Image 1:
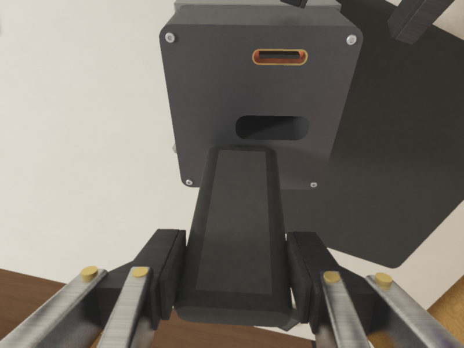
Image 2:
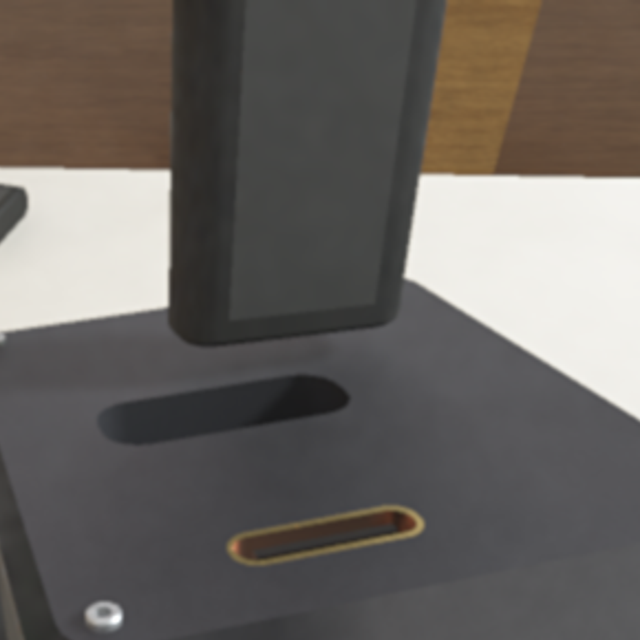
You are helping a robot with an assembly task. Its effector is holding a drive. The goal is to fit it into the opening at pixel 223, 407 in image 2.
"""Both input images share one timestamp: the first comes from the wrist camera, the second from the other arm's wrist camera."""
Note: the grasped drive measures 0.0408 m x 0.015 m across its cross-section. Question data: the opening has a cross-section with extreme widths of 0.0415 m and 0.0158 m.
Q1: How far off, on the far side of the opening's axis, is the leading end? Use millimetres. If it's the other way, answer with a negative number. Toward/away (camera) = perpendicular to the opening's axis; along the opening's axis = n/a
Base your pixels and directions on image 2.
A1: +21
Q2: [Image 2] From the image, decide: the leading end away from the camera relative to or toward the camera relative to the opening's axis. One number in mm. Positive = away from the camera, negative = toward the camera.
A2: +21
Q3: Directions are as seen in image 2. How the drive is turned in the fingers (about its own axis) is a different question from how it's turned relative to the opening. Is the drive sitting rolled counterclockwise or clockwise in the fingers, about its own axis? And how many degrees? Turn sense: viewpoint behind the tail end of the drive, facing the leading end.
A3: 0.0°
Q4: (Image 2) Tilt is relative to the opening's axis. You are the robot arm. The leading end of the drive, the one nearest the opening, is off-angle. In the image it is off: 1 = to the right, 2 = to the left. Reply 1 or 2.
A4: 2
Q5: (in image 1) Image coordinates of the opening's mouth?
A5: (272, 128)
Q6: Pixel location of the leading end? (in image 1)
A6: (242, 156)
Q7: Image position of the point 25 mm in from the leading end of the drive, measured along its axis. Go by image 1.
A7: (240, 185)
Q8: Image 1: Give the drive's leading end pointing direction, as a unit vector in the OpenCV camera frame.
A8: [0.06, -0.64, 0.76]
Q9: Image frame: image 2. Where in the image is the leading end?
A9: (283, 324)
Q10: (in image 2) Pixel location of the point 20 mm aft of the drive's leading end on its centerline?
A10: (292, 208)
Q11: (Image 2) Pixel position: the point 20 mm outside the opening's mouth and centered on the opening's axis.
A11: (224, 288)
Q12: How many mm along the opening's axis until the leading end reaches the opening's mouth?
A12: 6 mm
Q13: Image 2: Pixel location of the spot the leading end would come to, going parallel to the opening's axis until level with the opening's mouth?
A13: (281, 356)
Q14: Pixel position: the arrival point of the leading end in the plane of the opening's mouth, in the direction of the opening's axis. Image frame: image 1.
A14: (242, 150)
